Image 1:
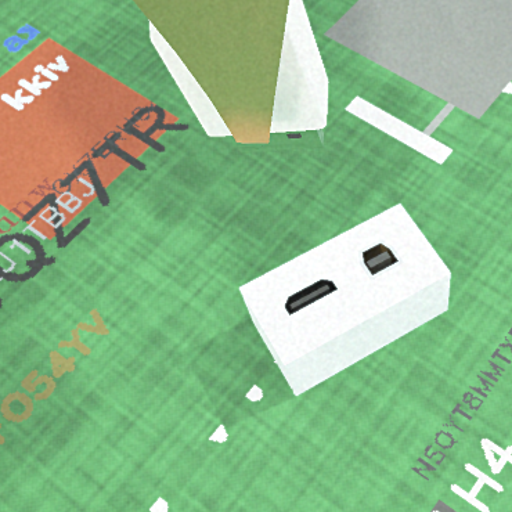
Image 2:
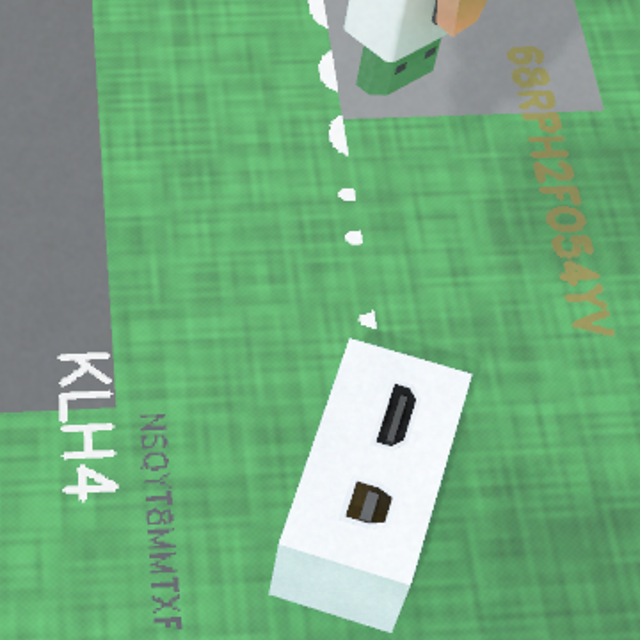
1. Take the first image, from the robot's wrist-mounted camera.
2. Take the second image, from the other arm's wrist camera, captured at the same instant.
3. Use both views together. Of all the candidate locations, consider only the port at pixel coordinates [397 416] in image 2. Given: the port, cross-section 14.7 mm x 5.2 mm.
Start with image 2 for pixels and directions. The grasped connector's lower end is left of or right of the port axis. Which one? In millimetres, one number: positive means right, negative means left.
-14.4
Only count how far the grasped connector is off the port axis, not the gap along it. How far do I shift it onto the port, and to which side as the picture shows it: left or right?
14.4 mm to the right
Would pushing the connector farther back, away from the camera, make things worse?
Yes
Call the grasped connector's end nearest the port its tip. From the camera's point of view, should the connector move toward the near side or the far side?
Toward the near side.
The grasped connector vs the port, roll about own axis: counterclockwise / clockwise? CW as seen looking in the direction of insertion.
clockwise
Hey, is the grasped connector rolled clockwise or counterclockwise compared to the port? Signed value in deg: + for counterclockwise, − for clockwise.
-32
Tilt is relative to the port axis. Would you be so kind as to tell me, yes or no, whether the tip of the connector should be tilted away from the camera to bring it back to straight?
Yes
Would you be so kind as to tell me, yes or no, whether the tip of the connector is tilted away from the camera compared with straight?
No
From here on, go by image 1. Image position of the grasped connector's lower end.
(283, 139)
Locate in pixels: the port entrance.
(309, 295)
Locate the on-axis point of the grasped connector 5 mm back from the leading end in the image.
(275, 123)
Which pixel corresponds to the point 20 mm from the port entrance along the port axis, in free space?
(300, 258)
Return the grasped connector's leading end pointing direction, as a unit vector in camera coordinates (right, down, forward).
[0.11, 0.42, 0.90]
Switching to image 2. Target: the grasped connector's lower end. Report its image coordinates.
(399, 76)
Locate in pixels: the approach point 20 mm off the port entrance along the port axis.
(414, 360)
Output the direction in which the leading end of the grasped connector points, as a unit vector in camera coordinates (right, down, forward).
[-0.07, 0.56, 0.82]
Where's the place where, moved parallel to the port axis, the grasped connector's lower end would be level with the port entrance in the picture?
(330, 387)
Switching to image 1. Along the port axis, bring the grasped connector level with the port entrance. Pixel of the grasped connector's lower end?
(329, 341)
